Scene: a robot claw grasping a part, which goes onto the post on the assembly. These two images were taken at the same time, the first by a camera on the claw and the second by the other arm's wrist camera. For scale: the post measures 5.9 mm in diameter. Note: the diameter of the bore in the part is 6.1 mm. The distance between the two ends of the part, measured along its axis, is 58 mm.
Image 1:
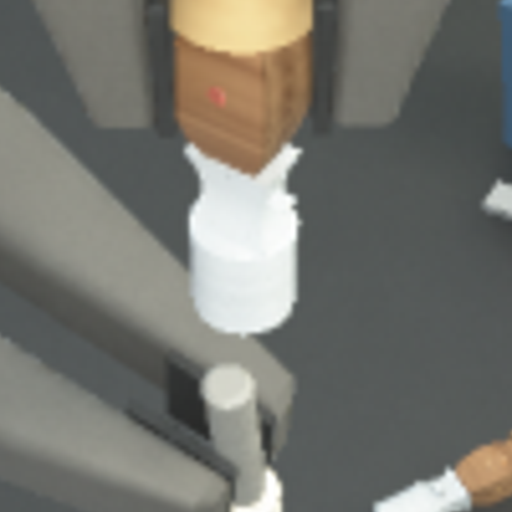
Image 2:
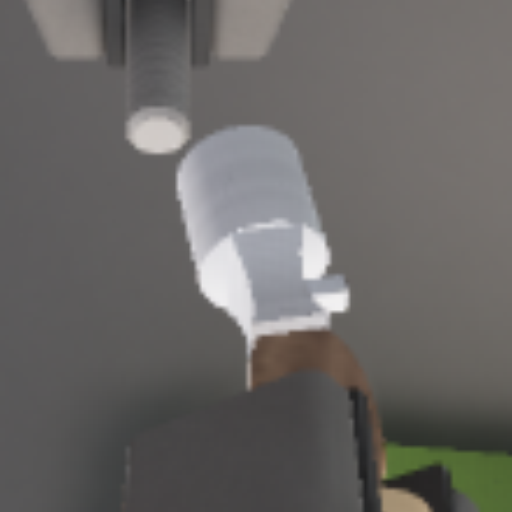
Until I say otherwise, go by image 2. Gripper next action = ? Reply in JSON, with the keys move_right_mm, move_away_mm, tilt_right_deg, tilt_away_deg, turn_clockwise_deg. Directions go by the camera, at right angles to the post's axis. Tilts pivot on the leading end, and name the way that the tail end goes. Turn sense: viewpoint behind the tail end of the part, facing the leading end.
{"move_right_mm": -7.2, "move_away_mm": 1.7, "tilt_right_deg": -9, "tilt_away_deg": 1, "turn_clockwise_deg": 0}
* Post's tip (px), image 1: (226,382)
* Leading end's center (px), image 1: (243,297)
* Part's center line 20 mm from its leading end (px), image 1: (242,160)
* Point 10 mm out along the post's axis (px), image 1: (218,334)
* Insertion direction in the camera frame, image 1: [0.06, 0.41, 0.91]
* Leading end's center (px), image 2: (237,171)
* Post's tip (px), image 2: (158,135)
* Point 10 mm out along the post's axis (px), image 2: (158,215)
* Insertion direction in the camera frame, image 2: [0.00, -0.84, 0.54]
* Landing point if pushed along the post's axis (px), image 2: (235,120)
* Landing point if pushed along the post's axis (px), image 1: (247,329)
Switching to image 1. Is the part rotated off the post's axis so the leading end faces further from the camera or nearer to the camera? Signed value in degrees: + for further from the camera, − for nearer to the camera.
-7
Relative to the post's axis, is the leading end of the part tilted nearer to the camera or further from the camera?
Nearer
